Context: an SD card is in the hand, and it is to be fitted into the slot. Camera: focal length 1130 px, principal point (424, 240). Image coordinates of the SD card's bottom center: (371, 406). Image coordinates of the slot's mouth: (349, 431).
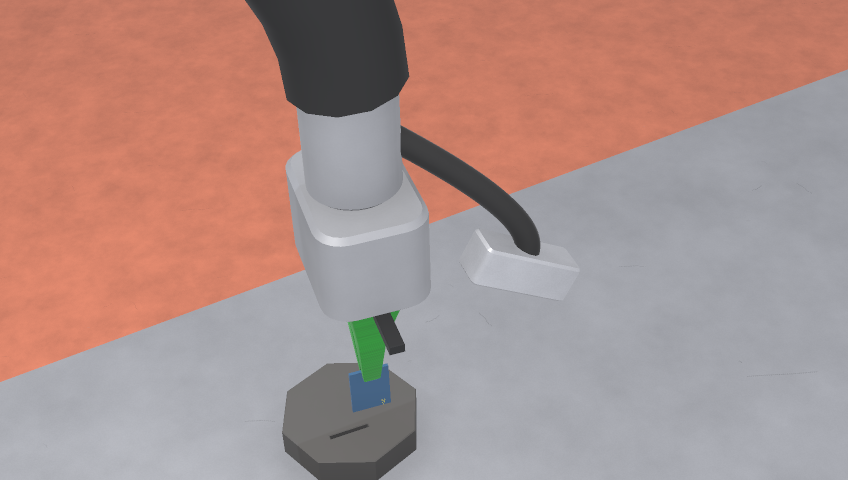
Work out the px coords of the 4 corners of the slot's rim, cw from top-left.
(329, 435), (367, 423), (368, 426), (330, 438)
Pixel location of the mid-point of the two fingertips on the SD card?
(370, 374)
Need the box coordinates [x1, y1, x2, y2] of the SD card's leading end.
[352, 400, 391, 412]
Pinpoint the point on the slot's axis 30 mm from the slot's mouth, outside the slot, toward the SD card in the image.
(345, 397)
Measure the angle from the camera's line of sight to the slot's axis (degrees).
40.8
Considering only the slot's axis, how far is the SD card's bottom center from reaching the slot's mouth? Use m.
0.013 m
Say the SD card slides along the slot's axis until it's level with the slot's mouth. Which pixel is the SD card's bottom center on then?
(372, 420)
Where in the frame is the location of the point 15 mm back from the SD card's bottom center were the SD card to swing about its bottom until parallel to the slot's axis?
(370, 389)
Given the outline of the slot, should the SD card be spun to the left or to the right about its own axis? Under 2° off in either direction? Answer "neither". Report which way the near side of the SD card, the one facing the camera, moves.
Right
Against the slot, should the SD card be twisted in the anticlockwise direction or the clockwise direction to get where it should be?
anticlockwise
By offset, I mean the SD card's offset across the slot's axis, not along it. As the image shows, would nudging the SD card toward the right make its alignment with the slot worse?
Yes
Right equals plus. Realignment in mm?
-15 mm
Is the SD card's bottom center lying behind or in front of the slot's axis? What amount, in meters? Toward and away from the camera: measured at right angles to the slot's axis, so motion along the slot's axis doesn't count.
0.006 m behind
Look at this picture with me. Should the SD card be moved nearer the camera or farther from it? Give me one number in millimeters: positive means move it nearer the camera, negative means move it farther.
+6 mm
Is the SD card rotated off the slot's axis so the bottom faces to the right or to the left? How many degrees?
0.3° right
